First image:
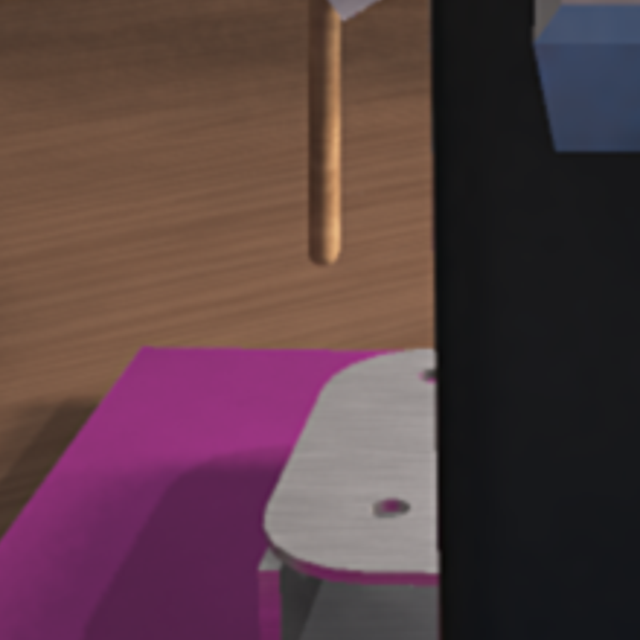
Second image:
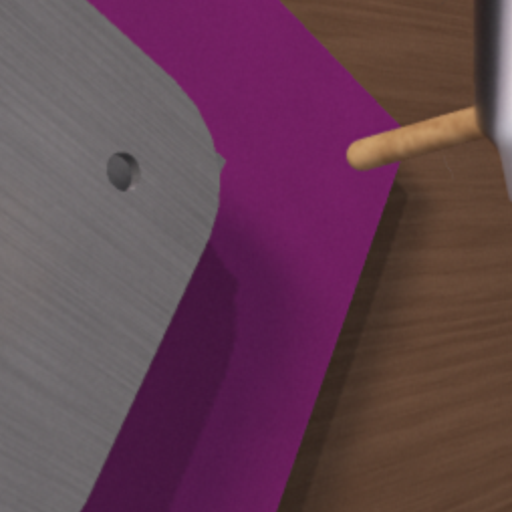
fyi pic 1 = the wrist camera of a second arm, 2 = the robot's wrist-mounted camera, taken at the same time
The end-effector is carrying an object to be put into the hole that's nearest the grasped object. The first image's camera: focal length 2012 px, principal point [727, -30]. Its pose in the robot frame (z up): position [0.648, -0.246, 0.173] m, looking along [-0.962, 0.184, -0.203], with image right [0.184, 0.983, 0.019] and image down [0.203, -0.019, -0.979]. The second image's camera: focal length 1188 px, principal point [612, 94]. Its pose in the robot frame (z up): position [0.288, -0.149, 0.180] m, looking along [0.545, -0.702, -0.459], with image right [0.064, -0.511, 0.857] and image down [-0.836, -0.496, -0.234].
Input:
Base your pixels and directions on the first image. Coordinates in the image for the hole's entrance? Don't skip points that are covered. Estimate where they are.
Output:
[389, 508]
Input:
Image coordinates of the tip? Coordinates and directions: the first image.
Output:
[323, 265]
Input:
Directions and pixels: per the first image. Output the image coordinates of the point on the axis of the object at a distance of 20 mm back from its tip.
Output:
[323, 131]
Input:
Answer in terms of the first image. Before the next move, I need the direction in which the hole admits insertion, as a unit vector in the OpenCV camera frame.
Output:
[-0.02, 0.98, 0.20]
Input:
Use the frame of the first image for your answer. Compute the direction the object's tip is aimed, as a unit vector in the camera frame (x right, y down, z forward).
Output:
[-0.04, 0.98, 0.19]
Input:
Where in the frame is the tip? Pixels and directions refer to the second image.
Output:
[351, 158]
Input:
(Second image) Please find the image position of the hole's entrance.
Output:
[123, 171]
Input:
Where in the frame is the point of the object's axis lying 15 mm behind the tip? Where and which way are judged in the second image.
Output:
[435, 134]
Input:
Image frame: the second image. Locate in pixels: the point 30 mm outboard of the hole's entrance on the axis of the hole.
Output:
[270, 126]
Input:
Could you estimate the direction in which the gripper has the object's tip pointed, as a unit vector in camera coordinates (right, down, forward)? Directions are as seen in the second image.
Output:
[-0.84, 0.24, 0.48]
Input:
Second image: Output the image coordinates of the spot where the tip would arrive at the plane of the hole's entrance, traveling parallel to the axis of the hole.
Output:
[166, 209]
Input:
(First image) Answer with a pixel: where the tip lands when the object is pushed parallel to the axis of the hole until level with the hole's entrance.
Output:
[328, 506]
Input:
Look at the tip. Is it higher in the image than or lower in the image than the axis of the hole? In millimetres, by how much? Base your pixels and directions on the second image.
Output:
7 mm lower
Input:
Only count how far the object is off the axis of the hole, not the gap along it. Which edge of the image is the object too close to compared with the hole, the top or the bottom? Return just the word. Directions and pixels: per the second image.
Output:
bottom
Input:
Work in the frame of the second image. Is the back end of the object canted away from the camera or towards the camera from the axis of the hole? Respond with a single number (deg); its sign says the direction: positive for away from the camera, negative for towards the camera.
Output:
-2
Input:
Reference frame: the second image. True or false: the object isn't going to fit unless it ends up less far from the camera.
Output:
True
